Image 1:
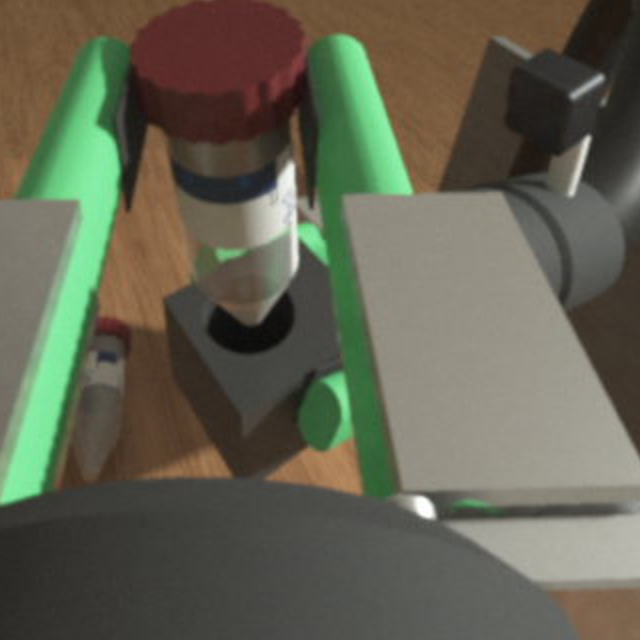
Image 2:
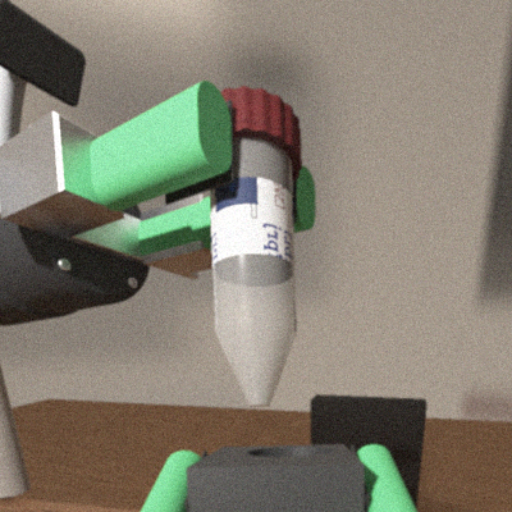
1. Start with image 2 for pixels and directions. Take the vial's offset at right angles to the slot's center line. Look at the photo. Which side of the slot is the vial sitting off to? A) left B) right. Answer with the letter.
A
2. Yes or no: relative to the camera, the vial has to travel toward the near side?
Yes
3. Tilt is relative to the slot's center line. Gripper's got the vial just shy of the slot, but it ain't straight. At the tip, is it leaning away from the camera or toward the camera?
Toward
